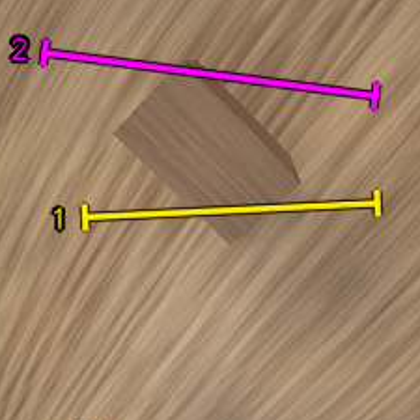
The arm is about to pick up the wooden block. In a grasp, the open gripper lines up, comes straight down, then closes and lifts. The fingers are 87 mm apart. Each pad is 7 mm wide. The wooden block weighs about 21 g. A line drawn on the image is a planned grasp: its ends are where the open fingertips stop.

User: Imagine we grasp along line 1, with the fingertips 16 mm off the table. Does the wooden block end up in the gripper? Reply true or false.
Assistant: false
